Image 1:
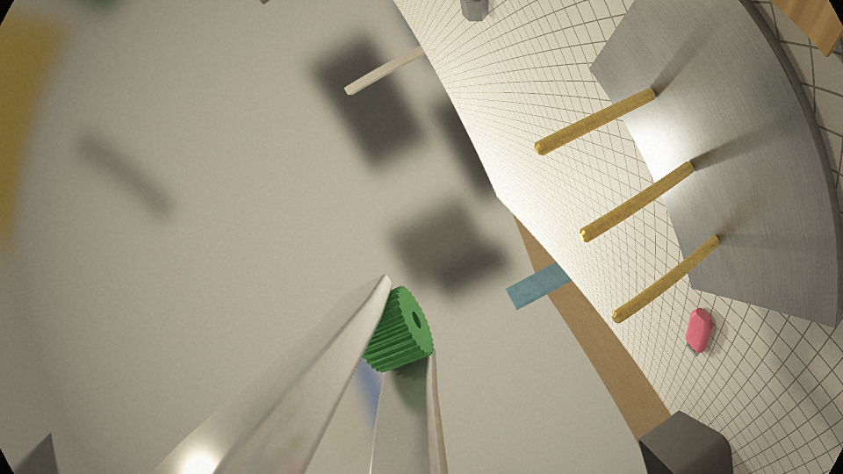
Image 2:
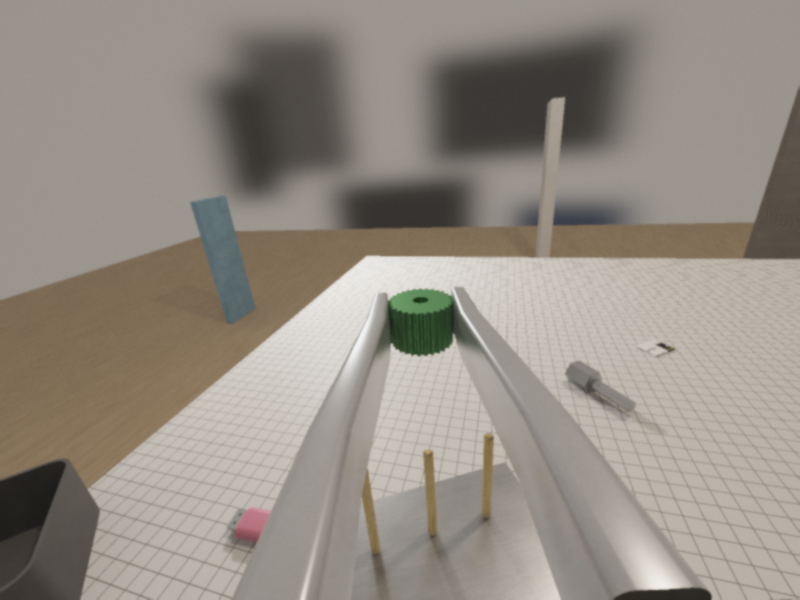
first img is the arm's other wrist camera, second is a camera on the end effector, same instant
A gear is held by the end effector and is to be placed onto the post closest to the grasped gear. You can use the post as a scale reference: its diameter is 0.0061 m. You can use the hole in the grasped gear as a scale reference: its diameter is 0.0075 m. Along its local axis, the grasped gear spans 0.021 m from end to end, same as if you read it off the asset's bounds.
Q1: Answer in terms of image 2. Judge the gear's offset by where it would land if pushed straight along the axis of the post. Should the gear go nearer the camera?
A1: Yes
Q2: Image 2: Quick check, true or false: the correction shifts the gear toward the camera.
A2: True
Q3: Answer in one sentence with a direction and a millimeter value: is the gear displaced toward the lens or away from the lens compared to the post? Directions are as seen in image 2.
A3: It is displaced 1.2 mm away from the lens.
